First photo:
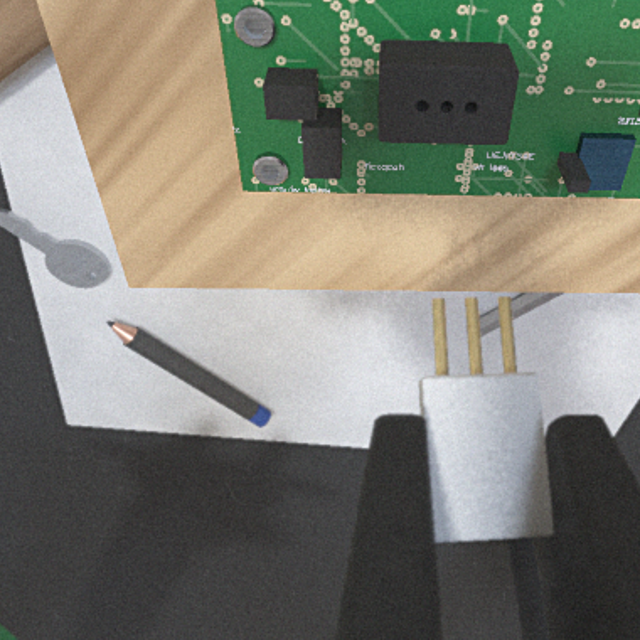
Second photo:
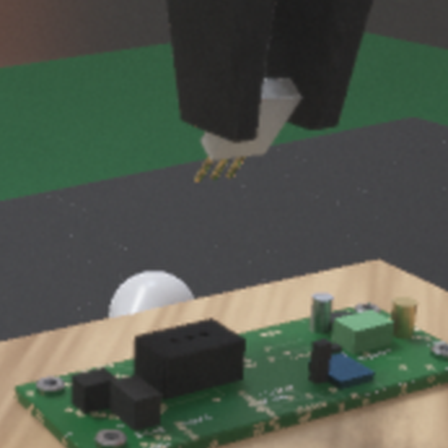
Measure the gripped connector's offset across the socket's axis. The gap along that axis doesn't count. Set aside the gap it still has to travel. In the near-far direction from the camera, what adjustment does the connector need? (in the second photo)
Move it farther from the camera.
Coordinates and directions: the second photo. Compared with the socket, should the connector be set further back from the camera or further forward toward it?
Further back
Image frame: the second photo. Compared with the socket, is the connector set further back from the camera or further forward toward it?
Further forward
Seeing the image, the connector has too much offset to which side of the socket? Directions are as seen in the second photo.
The right
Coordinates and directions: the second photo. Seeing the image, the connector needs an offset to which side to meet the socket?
The left
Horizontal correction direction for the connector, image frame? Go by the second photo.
left
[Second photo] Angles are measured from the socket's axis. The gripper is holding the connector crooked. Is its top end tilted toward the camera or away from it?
toward
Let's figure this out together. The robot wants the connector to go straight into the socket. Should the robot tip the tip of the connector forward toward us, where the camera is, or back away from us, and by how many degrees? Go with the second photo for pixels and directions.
Forward toward us, 28 degrees.
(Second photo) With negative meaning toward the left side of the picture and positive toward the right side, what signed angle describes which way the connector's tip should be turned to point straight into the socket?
+21°
